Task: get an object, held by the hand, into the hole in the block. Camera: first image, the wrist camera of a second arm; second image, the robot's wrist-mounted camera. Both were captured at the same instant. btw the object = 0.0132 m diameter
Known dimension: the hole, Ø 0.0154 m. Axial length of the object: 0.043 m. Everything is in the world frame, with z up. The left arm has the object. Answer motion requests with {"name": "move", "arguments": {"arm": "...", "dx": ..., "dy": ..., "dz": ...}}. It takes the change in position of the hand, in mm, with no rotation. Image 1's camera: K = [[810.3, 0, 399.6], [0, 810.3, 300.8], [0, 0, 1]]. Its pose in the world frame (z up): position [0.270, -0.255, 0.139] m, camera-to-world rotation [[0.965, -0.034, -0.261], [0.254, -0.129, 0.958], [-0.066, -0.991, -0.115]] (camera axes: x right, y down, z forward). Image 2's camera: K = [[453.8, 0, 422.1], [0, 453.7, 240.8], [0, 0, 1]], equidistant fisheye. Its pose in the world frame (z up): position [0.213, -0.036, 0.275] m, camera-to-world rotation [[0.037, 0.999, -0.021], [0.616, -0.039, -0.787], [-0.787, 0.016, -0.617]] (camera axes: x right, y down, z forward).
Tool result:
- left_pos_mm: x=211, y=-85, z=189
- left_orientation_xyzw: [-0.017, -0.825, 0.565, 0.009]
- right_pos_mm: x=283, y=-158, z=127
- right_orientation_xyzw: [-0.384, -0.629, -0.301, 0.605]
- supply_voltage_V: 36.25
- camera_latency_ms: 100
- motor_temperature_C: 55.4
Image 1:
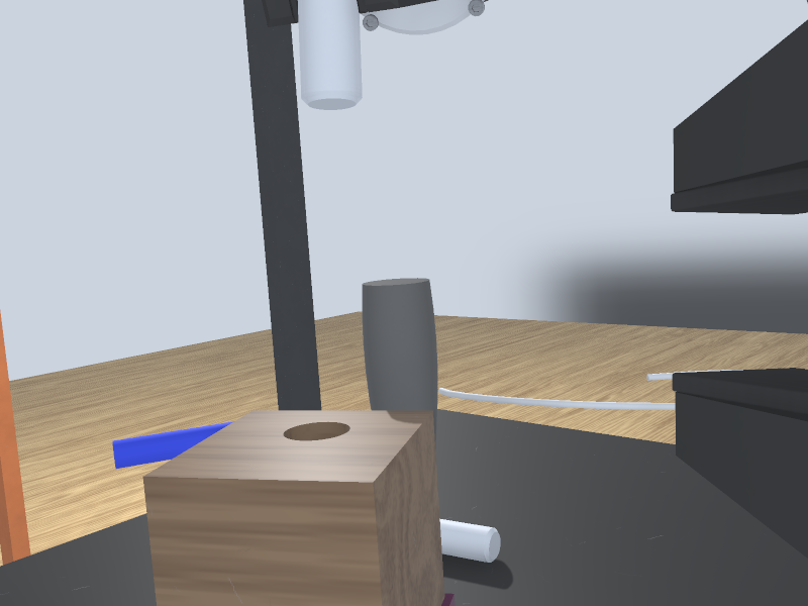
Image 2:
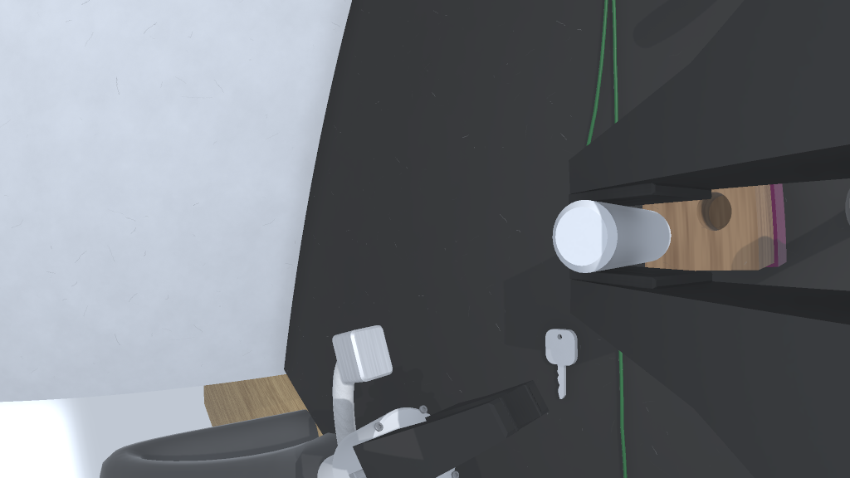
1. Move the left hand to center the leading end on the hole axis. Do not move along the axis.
{"name": "move", "arguments": {"arm": "left", "dx": -9, "dy": -1, "dz": 0}}
